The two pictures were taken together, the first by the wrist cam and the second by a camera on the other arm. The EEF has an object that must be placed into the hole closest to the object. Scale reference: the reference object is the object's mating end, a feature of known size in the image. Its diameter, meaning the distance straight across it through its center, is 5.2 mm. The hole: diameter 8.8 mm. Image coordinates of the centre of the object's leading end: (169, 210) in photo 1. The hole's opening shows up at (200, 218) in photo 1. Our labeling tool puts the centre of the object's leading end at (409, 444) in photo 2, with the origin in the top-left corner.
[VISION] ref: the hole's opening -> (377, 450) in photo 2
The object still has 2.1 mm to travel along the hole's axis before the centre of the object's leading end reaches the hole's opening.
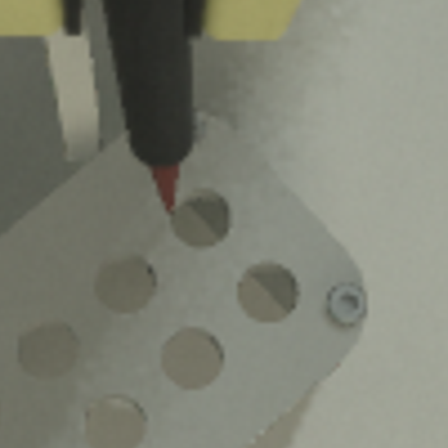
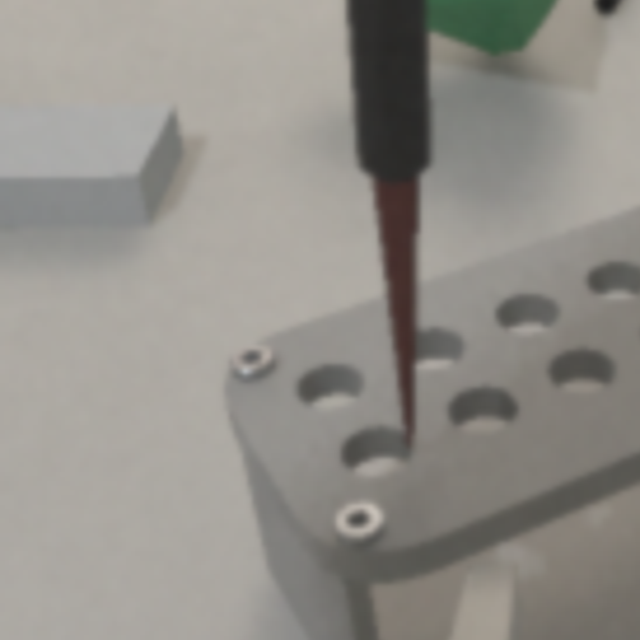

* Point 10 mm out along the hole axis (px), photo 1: (203, 199)
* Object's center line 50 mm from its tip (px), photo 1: (158, 107)
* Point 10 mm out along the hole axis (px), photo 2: (367, 386)
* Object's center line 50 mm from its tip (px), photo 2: (389, 52)
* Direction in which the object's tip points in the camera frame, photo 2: [-0.01, 0.80, 0.60]
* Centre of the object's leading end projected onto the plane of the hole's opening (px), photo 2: (411, 457)
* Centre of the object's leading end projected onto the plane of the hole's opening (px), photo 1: (169, 213)
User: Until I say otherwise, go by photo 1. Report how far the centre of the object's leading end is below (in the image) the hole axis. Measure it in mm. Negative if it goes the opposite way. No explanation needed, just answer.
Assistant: -0.6
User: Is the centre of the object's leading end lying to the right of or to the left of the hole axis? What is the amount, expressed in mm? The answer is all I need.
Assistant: Left, 4.4 mm
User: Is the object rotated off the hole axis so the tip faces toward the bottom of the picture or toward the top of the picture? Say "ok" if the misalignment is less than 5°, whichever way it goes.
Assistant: ok
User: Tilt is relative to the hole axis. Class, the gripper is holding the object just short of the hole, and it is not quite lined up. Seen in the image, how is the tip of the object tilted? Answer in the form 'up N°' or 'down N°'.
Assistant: up 2°
